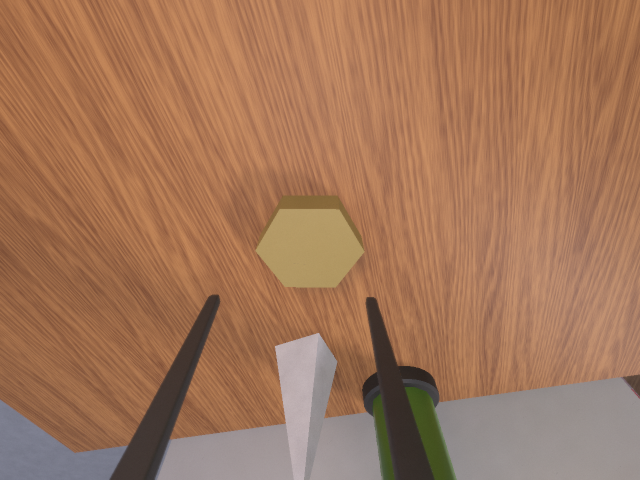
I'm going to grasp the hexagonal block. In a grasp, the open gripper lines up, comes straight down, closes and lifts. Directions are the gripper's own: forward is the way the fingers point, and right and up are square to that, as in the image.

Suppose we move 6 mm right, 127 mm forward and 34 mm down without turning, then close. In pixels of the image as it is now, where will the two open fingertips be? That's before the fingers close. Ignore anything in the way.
(274, 222) and (351, 223)

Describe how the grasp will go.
A finger hits the hexagonal block on the way in.

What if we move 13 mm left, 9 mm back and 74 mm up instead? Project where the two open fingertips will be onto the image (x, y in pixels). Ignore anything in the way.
(123, 123) and (348, 127)

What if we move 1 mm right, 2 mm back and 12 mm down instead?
(224, 321) and (365, 323)

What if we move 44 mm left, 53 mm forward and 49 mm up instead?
(141, 146) and (271, 148)

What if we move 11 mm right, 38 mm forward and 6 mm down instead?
(261, 258) and (377, 260)

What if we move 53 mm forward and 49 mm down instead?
(252, 298) and (349, 299)

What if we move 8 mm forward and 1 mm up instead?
(224, 284) and (364, 286)

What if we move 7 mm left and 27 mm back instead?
(181, 349) and (356, 351)

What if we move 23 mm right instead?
(272, 299) and (418, 301)
